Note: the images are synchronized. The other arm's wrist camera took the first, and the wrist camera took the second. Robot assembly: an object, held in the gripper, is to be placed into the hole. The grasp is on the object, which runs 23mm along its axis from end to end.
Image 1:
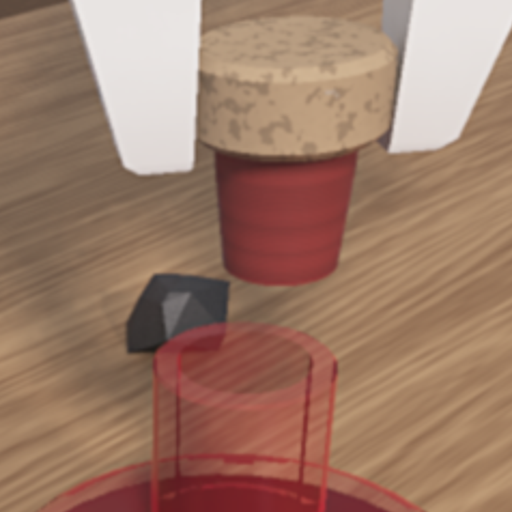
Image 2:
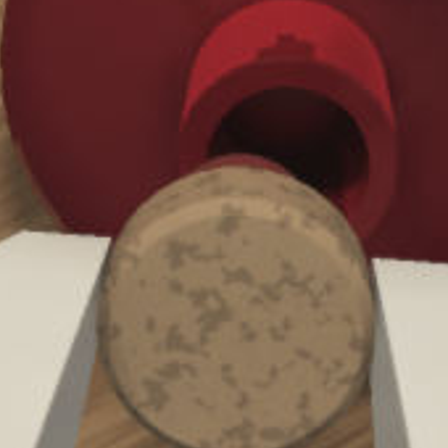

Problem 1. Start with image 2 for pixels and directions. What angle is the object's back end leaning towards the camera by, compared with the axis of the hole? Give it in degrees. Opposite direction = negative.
0
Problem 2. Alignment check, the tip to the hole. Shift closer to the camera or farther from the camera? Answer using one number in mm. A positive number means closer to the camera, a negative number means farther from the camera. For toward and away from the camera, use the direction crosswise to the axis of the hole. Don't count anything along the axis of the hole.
+1.7
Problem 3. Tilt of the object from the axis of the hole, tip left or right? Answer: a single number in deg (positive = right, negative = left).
-1
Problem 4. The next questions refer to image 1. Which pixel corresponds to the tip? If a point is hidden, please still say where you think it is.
(279, 262)
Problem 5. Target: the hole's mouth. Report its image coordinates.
(244, 361)
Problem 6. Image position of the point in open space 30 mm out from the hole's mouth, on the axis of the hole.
(257, 93)
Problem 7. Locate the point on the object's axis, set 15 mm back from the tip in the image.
(286, 125)
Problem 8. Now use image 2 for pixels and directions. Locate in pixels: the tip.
(240, 223)
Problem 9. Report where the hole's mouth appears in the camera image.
(287, 166)
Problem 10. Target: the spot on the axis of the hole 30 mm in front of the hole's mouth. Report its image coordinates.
(286, 295)
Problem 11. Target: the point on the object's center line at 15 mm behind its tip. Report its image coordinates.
(237, 291)
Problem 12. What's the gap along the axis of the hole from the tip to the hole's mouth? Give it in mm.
10.9 mm
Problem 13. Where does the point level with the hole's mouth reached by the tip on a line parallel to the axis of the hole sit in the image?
(244, 181)
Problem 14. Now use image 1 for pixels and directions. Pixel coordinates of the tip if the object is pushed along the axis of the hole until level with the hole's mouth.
(274, 350)
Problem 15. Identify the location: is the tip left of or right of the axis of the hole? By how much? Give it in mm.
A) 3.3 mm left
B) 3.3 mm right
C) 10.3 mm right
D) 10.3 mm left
B
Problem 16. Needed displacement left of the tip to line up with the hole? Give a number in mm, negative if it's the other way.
+3.3
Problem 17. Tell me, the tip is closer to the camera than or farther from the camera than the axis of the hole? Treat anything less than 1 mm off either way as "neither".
farther
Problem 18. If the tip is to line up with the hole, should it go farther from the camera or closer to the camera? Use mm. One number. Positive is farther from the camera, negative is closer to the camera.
-2.8
